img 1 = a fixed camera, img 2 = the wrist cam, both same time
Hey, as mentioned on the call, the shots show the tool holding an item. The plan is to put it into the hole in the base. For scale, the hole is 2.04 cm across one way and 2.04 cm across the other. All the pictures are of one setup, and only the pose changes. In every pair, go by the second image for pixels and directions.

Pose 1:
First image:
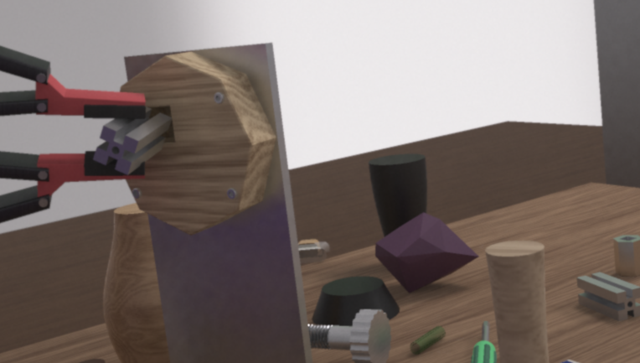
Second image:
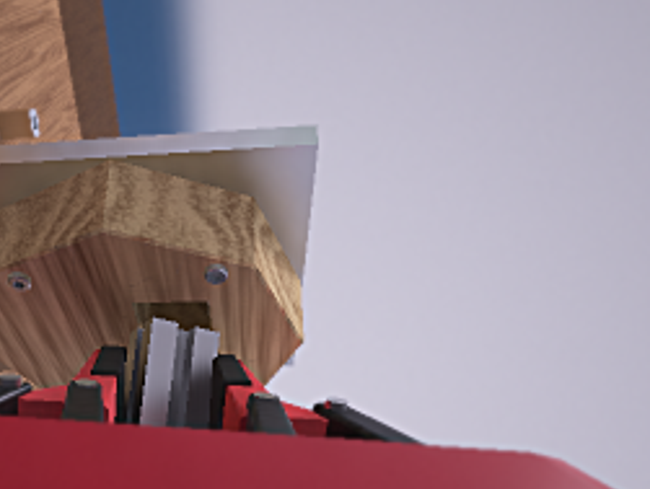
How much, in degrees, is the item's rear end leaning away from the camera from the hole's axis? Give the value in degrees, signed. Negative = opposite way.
19

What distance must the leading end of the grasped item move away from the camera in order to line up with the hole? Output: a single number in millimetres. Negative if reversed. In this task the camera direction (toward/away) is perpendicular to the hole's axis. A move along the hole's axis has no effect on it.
2

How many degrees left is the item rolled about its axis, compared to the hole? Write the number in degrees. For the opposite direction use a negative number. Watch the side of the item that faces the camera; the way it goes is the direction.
-30

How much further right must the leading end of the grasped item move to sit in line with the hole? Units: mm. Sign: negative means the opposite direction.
0

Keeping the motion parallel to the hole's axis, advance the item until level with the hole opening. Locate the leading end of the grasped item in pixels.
[174, 321]

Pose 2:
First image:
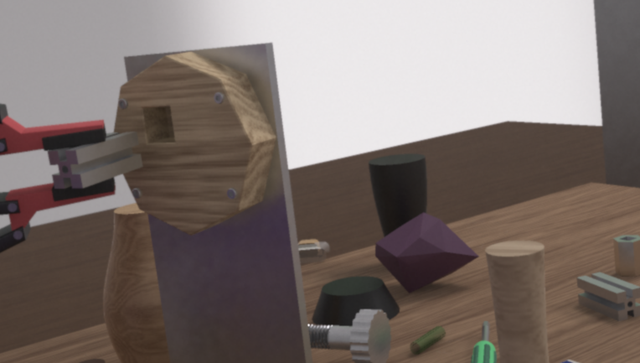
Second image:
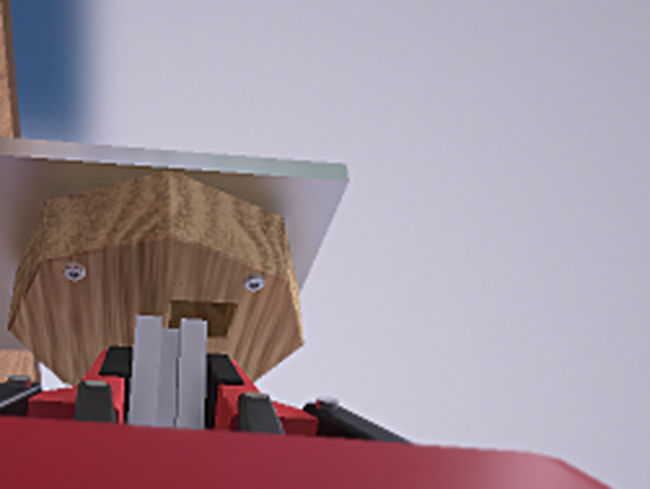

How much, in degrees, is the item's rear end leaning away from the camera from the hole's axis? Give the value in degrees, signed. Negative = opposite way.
2

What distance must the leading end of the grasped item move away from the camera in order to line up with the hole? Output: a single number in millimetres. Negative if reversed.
14

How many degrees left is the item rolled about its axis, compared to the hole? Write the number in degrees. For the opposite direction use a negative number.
0

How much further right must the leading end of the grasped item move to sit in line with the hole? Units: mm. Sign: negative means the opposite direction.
10

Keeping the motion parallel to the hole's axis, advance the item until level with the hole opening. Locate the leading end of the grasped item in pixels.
[169, 295]

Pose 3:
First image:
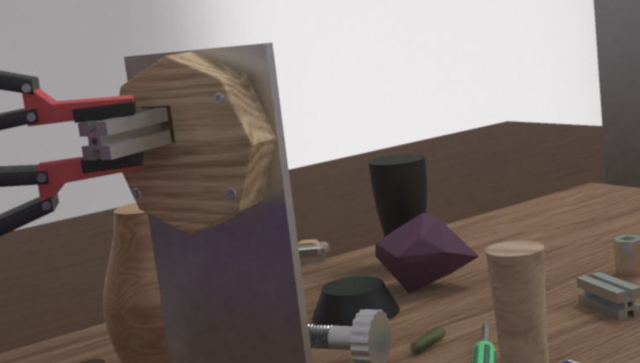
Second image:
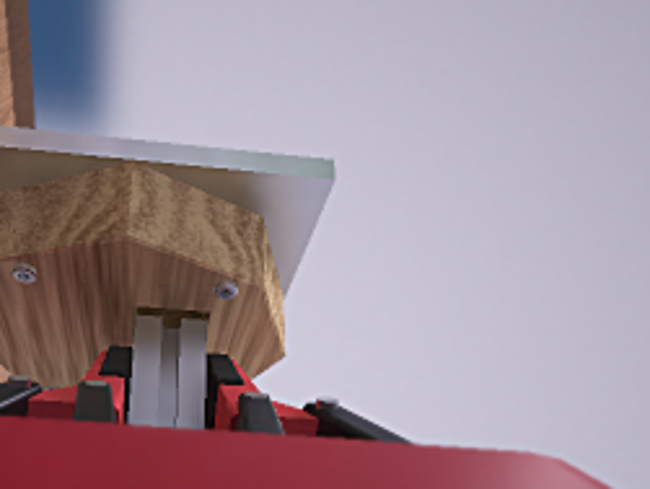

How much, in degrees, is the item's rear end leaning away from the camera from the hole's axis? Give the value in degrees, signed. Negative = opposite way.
0

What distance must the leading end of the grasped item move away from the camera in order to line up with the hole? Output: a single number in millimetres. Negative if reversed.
0

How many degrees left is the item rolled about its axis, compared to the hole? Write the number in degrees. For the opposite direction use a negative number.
0

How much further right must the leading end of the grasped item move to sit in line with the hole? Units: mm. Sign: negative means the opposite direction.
0

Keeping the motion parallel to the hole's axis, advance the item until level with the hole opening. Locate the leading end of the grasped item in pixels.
[169, 329]

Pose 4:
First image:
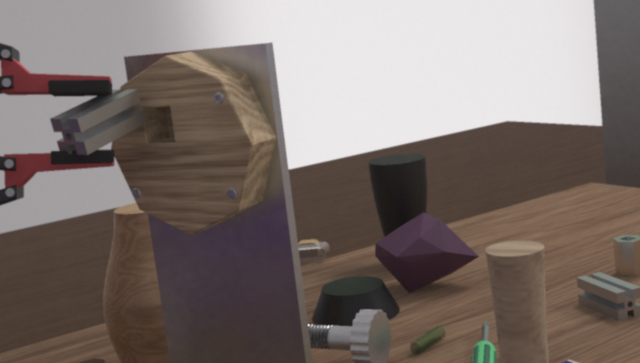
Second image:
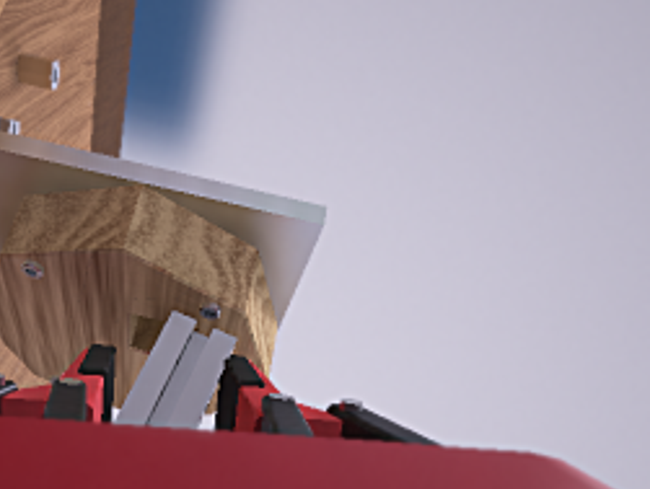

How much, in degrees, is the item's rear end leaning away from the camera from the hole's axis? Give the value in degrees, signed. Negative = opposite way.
0

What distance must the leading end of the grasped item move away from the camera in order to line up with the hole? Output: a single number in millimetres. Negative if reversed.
14

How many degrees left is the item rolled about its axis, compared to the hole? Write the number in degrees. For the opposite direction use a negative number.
-2

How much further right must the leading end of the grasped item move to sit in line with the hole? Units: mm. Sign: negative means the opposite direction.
-12

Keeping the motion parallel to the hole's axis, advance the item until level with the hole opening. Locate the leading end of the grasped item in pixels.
[203, 324]

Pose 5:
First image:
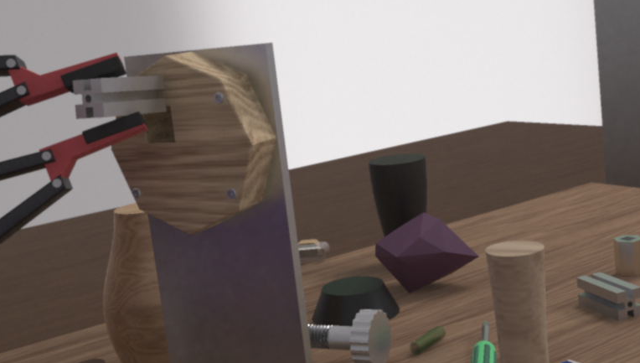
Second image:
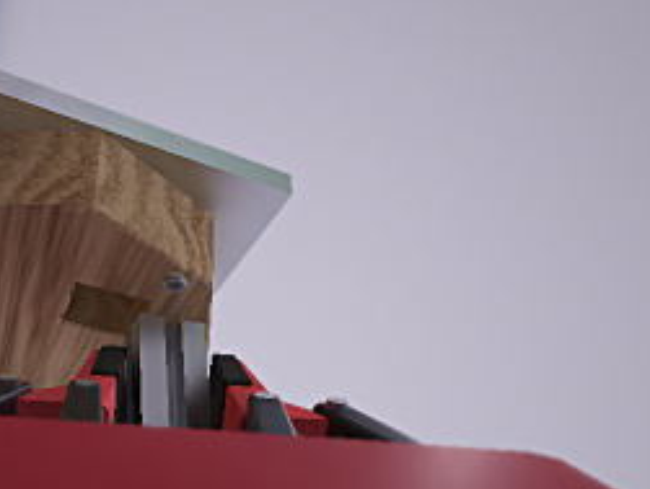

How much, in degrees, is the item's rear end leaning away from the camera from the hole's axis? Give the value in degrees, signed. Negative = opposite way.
1

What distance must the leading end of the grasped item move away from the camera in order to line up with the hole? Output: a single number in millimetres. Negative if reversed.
-5

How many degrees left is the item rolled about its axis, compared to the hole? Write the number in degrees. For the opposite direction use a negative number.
0

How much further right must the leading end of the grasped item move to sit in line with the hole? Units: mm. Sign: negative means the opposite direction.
-17

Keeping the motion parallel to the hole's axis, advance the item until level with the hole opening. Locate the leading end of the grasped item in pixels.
[161, 327]

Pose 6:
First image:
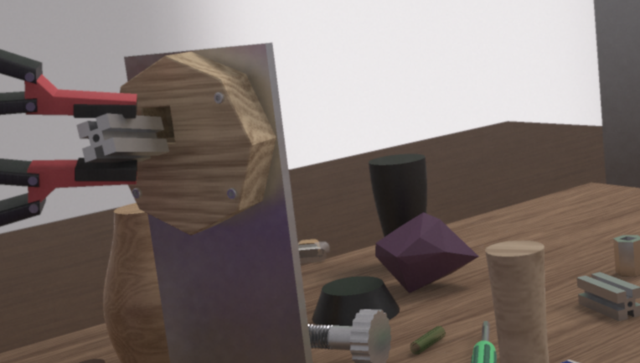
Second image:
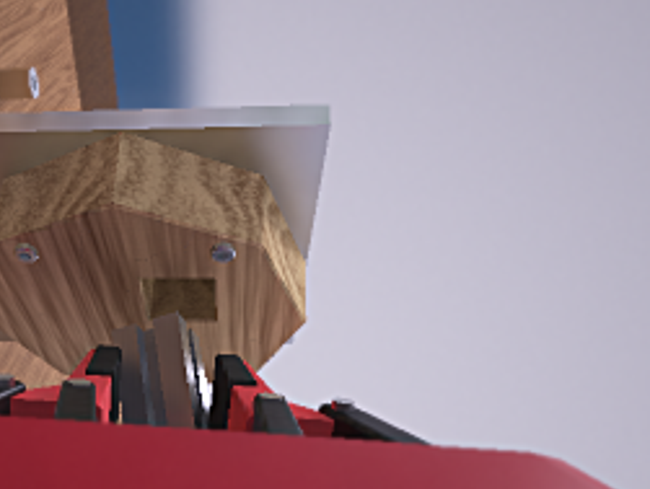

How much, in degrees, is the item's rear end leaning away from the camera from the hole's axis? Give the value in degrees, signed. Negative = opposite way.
6

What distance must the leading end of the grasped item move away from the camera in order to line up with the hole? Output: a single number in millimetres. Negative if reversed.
-3

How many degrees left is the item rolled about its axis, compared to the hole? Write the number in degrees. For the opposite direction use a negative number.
14

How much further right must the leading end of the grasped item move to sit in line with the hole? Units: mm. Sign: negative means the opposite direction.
6

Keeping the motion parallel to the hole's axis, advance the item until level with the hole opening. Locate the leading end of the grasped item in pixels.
[159, 305]
